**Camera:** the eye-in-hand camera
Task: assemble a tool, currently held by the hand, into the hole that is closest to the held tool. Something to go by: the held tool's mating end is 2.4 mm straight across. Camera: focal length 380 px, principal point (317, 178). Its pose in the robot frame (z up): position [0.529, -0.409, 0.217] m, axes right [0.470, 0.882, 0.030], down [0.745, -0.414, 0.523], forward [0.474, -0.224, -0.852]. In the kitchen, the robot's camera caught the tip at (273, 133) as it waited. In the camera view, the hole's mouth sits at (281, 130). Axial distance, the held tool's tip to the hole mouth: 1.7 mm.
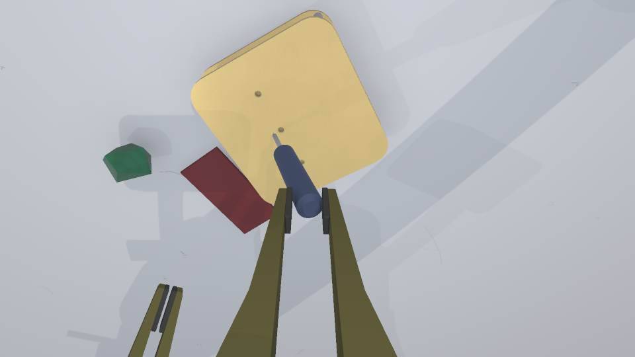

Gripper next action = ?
Tilt the tool's rear end 12° left and 8° away from the camera, pivoting on its tip. Shift the tool 3.8 mm right and 1.9 mm towards the camera. Then guide it straight in.
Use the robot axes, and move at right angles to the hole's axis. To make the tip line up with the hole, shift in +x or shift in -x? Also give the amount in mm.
+x, 0.9 mm
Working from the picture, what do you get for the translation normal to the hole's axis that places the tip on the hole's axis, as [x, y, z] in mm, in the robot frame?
[0.9, 4.1, 0.0]
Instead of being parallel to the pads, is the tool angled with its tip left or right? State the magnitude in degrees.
Left, 14°
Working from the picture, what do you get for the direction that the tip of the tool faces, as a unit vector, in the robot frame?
[-0.02, -0.25, -0.97]
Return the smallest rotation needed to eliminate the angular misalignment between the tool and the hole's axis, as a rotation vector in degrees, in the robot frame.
[15, -1, 0]
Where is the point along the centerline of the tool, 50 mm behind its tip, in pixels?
(291, 169)
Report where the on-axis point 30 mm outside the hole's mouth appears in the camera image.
(277, 156)
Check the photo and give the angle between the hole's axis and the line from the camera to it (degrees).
25°
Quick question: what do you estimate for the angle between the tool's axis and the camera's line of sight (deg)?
20°
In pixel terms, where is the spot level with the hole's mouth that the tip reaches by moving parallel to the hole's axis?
(273, 132)
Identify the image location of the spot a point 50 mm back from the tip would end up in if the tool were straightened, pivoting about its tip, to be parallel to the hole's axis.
(265, 182)
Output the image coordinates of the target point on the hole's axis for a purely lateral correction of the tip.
(280, 131)
